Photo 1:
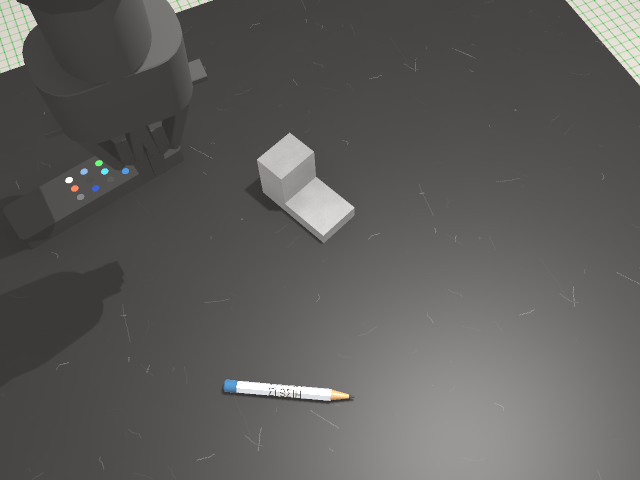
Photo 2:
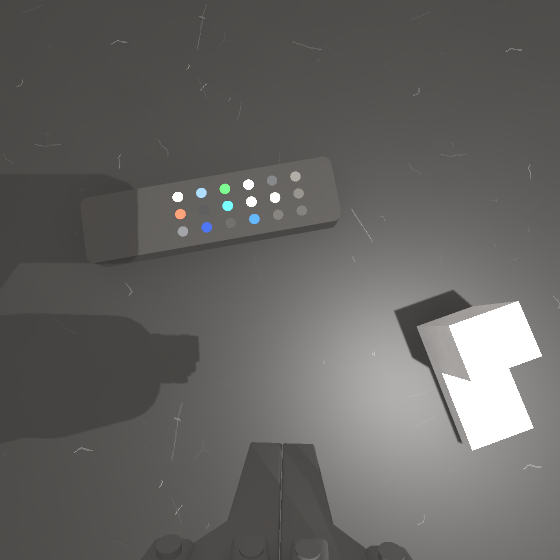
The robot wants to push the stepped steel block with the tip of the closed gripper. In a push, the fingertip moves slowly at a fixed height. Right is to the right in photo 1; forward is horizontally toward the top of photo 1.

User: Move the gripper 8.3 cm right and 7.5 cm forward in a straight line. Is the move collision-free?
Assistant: Yes
